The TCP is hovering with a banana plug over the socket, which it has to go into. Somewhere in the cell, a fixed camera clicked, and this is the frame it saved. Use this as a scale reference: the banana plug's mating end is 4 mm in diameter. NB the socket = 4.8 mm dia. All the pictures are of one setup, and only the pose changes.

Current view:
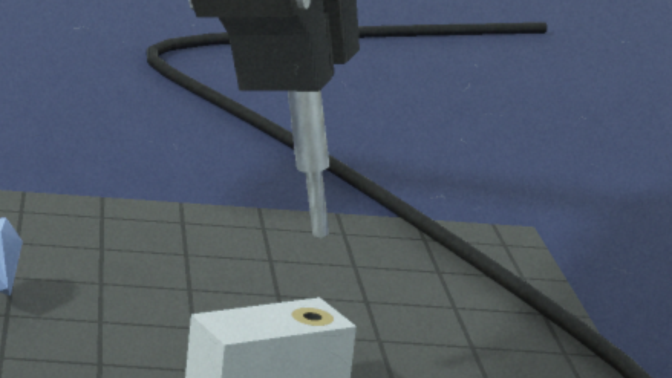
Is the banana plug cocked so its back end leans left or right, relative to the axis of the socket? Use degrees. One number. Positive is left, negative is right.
12
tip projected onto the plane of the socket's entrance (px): (312, 314)
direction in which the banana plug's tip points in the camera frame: [0.14, 0.96, 0.25]
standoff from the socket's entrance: 20.5 mm

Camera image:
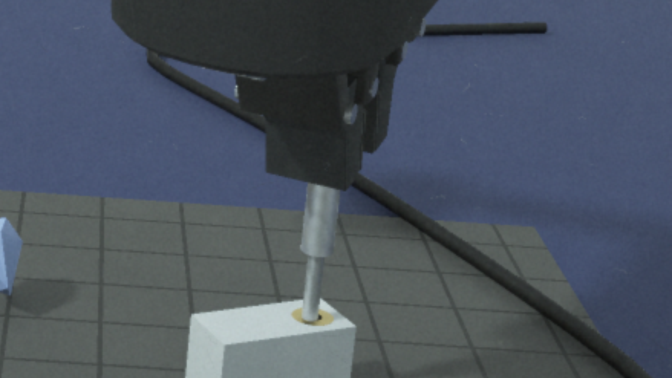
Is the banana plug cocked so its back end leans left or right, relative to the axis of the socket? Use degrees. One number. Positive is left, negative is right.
0
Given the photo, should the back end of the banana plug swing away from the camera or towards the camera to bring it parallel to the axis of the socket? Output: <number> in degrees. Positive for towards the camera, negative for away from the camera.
0
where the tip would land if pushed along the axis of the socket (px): (309, 320)
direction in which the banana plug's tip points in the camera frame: [-0.07, 0.97, 0.25]
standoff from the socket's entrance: 0.2 mm

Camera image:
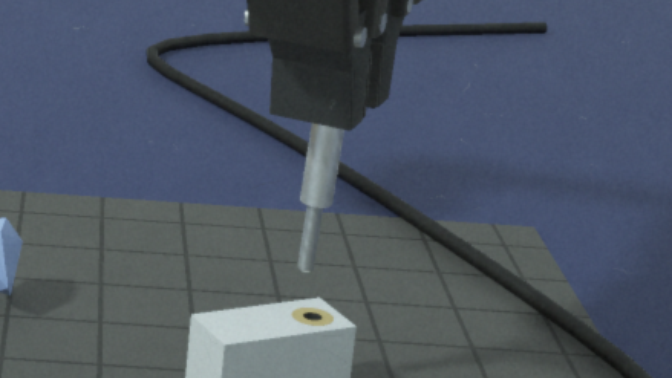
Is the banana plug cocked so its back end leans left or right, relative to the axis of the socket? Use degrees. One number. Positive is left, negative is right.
-3
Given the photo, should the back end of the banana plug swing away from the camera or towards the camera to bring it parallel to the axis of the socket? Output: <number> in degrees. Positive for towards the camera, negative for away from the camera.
-1
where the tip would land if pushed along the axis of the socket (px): (300, 313)
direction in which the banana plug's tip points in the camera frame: [-0.11, 0.96, 0.27]
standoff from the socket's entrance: 11.5 mm

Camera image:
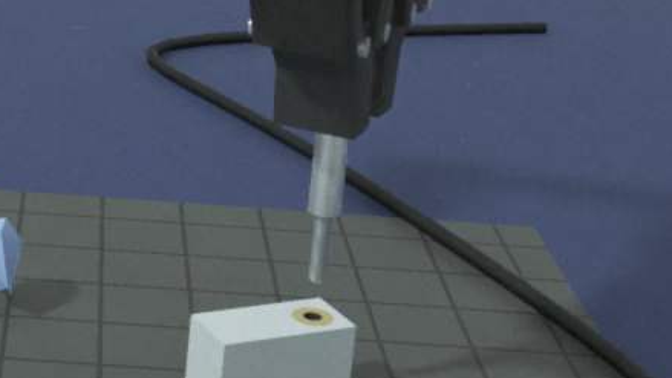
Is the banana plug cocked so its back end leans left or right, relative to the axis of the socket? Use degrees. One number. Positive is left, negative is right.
0
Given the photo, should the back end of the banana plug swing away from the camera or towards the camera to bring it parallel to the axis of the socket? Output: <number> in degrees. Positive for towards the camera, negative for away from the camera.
0
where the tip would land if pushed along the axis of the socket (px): (312, 316)
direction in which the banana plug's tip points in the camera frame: [-0.07, 0.97, 0.25]
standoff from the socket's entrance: 9.5 mm

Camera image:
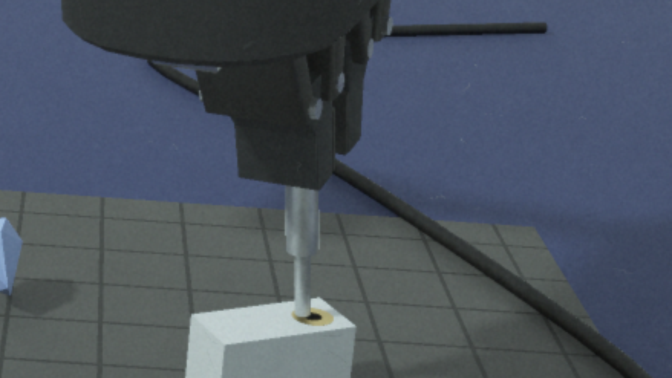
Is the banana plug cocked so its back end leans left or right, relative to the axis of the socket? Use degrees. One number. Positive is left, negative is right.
6
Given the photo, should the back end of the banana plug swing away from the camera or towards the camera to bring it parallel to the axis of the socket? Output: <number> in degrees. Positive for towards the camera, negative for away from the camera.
-7
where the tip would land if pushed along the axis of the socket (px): (302, 317)
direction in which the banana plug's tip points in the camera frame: [0.04, 0.94, 0.34]
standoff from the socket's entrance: 0.6 mm
